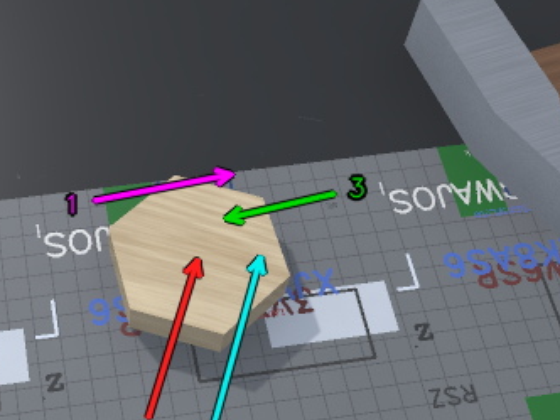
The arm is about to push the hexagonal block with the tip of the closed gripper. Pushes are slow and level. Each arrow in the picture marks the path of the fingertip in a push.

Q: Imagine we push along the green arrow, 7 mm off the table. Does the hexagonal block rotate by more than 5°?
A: Yes
